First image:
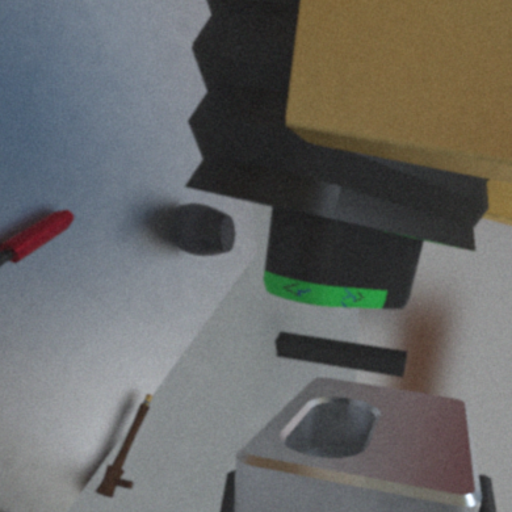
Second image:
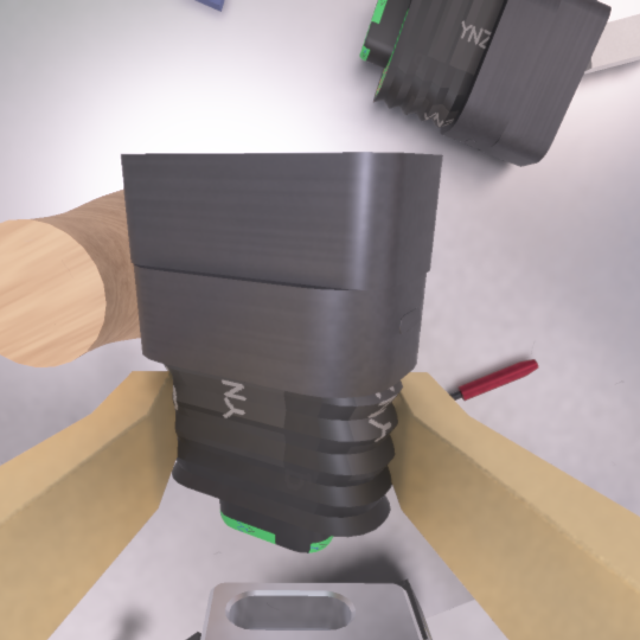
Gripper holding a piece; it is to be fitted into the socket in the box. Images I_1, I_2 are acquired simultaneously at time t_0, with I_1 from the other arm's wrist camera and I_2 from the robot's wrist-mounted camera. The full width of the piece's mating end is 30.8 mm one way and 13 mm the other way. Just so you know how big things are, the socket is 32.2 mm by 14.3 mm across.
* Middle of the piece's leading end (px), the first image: [340, 299]
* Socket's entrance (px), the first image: [334, 422]
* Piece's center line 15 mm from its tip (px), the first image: [358, 203]
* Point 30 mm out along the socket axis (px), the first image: [352, 262]
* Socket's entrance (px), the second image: [290, 609]
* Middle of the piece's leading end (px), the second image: [275, 526]
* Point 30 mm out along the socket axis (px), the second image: [291, 507]
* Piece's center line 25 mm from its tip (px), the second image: [275, 436]
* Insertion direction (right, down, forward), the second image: [-0.01, 0.94, 0.33]
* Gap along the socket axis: 24.1 mm
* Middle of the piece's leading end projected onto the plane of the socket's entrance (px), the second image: [275, 607]
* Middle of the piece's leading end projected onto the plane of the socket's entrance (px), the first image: [327, 428]
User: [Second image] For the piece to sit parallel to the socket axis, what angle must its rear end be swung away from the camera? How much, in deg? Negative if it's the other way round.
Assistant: 5
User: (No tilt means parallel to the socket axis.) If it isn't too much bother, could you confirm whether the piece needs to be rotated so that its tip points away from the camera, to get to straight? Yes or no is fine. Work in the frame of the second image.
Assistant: No
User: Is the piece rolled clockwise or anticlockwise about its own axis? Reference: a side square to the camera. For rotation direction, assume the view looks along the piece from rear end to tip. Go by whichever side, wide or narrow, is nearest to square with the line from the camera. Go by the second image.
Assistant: Clockwise
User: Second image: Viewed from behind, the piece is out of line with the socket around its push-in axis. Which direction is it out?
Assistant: Clockwise
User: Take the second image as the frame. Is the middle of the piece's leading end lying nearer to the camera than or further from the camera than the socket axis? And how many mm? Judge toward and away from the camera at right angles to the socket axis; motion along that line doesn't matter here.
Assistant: 0.6 mm further
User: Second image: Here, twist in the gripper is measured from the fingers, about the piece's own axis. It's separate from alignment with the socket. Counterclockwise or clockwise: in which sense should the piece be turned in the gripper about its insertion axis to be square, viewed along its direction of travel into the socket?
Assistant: Counterclockwise
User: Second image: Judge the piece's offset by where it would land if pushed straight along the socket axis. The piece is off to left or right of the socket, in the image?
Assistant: Left
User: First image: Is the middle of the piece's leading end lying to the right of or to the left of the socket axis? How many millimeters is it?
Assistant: 1.3 mm left
